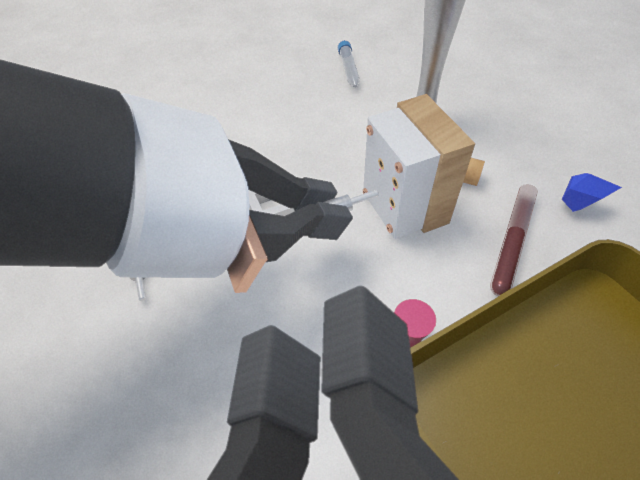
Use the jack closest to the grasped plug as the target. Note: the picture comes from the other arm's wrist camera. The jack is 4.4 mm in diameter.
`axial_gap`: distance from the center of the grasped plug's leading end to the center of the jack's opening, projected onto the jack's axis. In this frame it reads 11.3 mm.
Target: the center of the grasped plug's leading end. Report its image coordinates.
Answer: (377, 192)
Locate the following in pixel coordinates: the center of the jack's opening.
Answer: (395, 182)
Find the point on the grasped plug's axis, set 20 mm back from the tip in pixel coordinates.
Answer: (346, 203)
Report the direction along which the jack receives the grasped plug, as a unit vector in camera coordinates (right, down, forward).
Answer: [0.92, -0.33, 0.22]
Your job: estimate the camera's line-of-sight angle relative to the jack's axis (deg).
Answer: 66°
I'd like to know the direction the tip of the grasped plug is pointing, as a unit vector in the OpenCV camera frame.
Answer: [0.92, -0.33, 0.22]
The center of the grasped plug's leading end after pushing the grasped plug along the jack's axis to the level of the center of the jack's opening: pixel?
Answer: (394, 186)
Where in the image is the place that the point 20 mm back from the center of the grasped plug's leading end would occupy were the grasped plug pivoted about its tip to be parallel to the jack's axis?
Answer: (346, 203)
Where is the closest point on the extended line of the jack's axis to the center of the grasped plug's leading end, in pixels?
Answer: (377, 188)
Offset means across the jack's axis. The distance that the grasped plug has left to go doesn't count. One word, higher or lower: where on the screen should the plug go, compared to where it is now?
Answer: higher
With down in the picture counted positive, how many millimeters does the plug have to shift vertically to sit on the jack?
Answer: -2.1 mm
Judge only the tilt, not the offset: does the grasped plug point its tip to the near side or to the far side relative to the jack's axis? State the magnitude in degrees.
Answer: 0°
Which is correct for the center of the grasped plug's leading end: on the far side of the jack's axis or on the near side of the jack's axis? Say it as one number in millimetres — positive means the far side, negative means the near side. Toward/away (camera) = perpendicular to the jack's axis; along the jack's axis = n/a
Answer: 2.0
